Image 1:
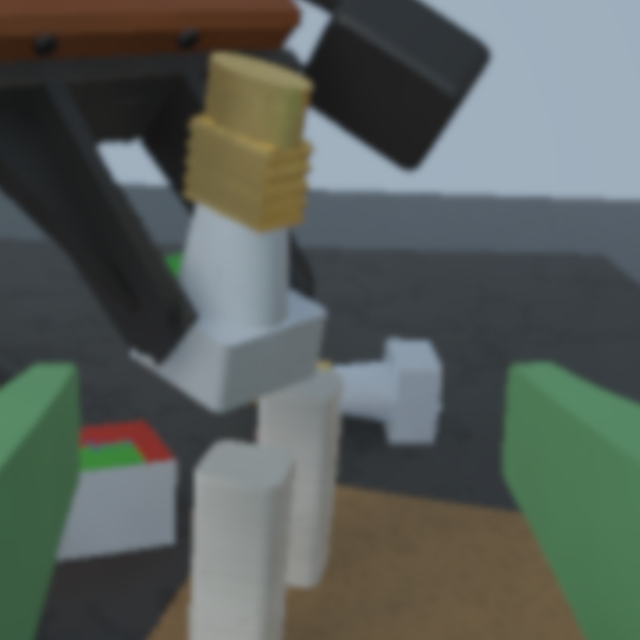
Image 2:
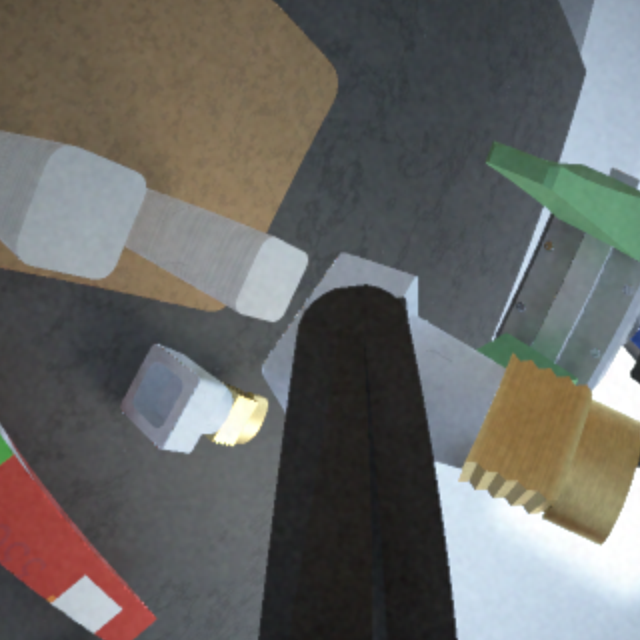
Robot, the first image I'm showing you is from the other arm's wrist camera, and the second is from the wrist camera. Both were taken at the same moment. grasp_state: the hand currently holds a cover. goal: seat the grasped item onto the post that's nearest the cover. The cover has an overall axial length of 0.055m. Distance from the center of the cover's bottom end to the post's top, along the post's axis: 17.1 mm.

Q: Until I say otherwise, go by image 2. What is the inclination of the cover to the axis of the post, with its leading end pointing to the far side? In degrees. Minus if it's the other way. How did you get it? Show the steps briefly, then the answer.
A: If it were straight, the cover would be seen about 61° from end-on
It's seen about 66° from end-on
Its back end leans 66 - 61 = 5° to the far side, so its leading end points to the near side
So: -5

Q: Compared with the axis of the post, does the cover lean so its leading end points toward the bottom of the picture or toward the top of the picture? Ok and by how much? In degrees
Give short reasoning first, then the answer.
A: Leading end at [318, 346]
50 mm back along its center line: [597, 469]
If it were straight, that would be at [584, 508]
The difference has a component of 39.5 px toward the top of the picture
At about 6.81 px/mm, that's 39.5 / 6.81 = 5.8 mm
Its back end leans asin(5.8 / 50) = 7° that way, so its leading end points toward the bottom of the picture
So: down, 7°

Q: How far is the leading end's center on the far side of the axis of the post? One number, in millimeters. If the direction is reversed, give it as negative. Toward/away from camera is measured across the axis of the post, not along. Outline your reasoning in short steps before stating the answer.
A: Image 2: leading end at [318, 346], post at [273, 281]
Image 1: leading end at [223, 365], post at [246, 463]
Let g be the gap along the axis, d the offset away from image 2's camera, and s the offset downward in image 2
s ≈ 6.5 mm
In image 2 it looks 11.7 mm out along the axis: 0.79 g + 0.61 d - 0.03 s = 11.7
In image 1 it looks 17.4 mm out along the axis: 0.9 g - 0.41 d + 0.16 s = 17.4
Solving: g = 17.0 mm, d = -2.5 mm
So: -2.5

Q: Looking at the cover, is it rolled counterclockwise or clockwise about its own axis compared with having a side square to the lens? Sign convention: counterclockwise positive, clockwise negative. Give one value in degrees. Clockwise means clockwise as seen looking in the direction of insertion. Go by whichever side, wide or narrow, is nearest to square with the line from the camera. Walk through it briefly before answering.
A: Across its leading end, its midline runs from [280, 405] to [352, 294]
Square to the camera, that would run from [290, 412] to [345, 280]
So it's rolled about 24° clockwise
So: -24

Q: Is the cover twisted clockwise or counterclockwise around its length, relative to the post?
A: clockwise

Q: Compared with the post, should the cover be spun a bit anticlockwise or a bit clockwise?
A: anticlockwise
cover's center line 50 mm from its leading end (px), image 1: [256, 97]
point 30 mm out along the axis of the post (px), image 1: [255, 306]
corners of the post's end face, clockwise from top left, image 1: [218, 439], [299, 452], [277, 489], [191, 473]
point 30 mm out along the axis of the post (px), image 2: [403, 349]
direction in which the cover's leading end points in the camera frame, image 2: [-0.85, -0.39, 0.36]
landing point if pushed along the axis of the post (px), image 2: [250, 307]
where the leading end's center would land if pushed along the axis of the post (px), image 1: [219, 450]

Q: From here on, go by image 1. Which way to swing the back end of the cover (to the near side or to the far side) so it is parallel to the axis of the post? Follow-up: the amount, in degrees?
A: far side, 8°
